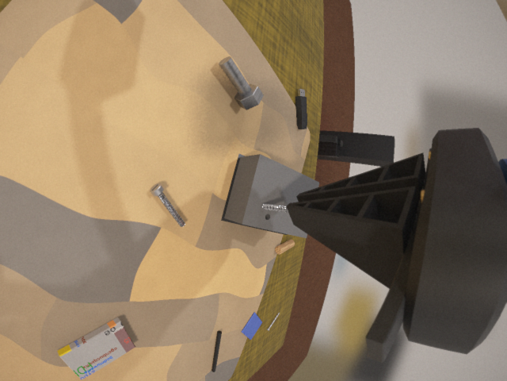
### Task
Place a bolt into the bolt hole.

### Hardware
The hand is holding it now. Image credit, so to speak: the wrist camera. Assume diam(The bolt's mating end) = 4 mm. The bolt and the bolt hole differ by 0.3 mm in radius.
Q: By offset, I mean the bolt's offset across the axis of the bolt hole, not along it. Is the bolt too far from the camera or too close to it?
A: Too close to the camera, by 6.7 mm.
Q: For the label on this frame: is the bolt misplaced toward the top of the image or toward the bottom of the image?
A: Top
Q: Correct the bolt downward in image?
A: Yes
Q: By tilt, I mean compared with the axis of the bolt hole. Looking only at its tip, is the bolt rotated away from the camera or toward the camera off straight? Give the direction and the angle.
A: Toward the camera, 10.3°
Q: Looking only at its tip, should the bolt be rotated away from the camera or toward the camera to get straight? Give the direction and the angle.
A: Away from the camera, 10.3°
